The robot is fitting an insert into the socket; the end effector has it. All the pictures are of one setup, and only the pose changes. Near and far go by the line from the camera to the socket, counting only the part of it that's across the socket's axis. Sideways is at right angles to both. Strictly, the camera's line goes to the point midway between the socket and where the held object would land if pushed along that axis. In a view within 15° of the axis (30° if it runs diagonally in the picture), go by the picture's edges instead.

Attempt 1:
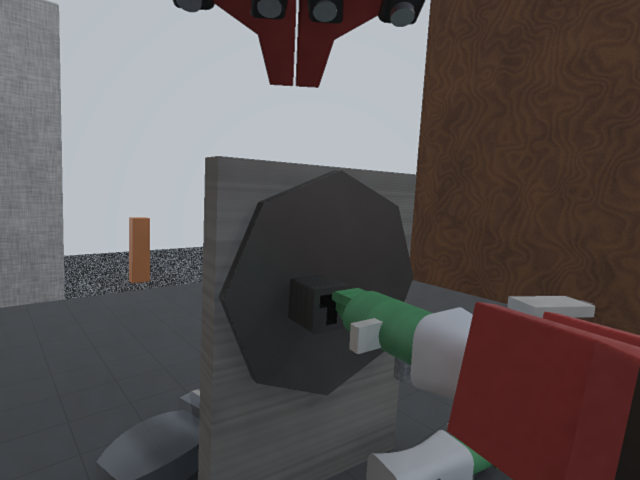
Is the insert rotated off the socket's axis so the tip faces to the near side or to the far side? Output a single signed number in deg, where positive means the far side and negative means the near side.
0
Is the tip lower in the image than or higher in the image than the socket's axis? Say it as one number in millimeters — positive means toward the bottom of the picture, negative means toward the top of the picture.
-3
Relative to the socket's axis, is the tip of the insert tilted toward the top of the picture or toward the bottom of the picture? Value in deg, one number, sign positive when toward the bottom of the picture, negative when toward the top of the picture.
0
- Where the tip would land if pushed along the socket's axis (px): (332, 297)

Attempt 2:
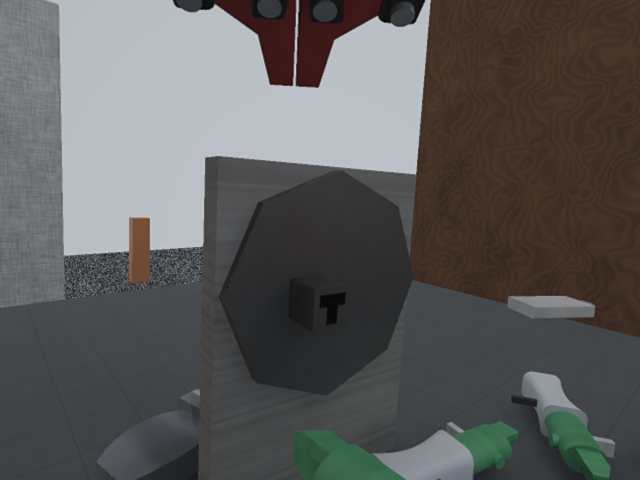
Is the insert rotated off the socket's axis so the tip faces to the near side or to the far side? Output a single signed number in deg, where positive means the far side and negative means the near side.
-7
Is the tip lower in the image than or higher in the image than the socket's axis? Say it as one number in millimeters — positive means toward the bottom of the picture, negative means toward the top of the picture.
30
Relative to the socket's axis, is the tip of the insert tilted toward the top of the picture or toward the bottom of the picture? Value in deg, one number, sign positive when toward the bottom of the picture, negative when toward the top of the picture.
6
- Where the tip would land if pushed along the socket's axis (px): (249, 387)

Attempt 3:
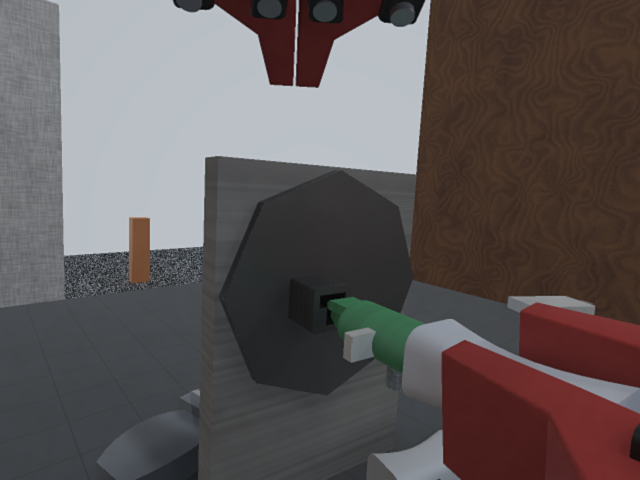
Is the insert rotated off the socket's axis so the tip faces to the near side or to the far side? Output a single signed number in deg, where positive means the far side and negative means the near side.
0
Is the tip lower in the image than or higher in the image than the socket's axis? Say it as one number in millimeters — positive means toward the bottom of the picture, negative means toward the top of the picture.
0
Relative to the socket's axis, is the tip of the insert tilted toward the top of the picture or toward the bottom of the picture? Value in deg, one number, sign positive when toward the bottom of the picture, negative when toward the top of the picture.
0
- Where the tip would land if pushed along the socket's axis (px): (332, 308)

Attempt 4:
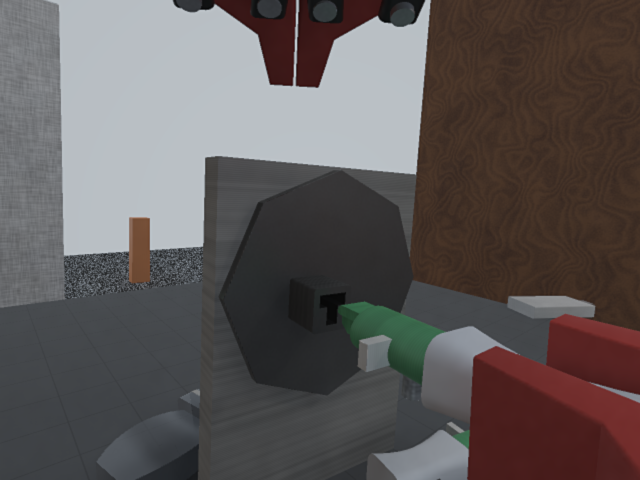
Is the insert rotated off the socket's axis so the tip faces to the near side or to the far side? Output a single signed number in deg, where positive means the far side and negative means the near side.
0
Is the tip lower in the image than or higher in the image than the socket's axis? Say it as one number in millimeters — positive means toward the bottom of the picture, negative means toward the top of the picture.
0
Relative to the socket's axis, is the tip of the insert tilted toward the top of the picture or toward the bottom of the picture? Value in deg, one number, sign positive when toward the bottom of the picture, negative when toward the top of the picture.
0
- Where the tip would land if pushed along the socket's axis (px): (332, 308)

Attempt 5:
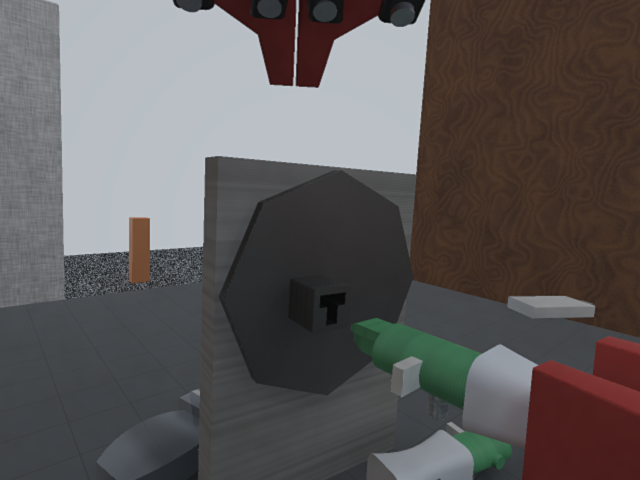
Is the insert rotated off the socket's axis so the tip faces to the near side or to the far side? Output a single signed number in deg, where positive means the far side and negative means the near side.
-8
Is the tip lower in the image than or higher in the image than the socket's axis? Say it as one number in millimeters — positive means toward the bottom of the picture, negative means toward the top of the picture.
2
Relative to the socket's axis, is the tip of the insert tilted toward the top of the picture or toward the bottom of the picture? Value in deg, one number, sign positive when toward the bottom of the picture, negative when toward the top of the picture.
4
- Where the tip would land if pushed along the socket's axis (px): (335, 320)

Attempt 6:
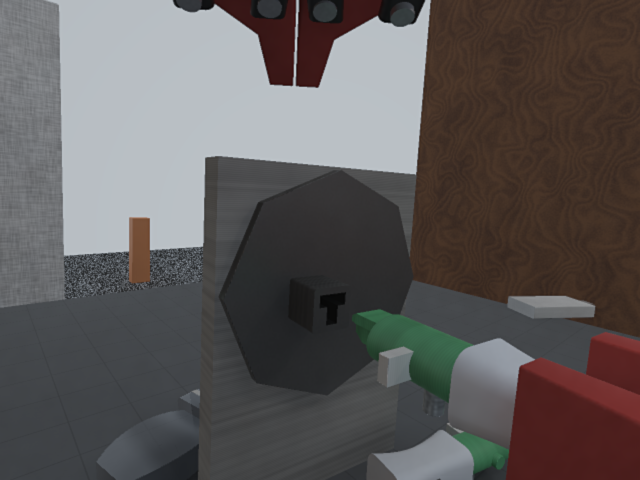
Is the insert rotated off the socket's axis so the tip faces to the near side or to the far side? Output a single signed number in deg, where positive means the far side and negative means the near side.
0
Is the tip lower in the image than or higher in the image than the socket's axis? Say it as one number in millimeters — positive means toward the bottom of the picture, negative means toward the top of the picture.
0
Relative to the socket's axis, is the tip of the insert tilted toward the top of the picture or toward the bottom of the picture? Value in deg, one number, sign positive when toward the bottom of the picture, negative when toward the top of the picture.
0
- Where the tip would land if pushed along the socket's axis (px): (332, 309)

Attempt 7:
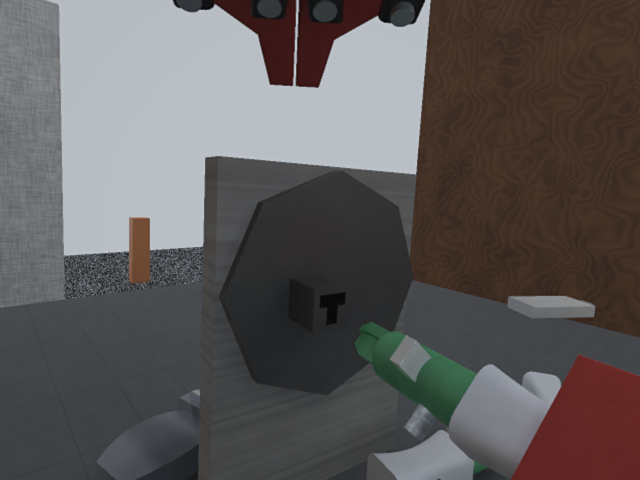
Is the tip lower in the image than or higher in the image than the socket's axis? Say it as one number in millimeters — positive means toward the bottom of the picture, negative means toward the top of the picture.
3
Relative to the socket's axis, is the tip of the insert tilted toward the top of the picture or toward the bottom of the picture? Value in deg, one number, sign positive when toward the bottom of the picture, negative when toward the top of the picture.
-3
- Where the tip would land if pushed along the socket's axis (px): (330, 320)

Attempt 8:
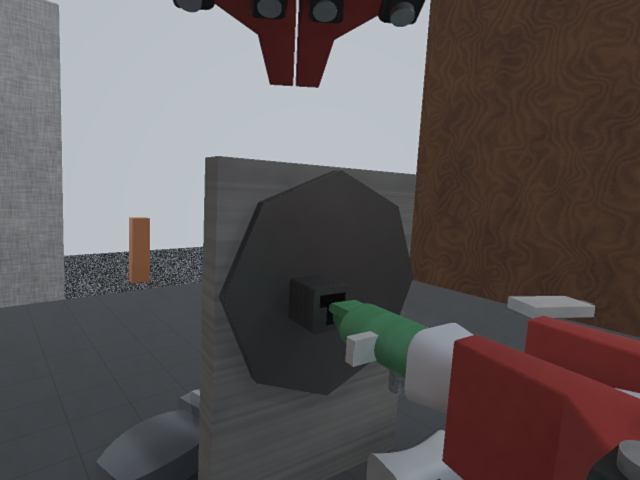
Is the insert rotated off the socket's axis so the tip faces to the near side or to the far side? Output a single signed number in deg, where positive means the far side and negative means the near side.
0
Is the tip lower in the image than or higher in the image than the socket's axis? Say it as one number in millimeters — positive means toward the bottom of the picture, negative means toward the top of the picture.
0
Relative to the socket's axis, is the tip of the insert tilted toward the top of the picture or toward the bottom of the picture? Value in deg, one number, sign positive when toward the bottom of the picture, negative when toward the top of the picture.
0
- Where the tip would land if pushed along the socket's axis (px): (332, 310)
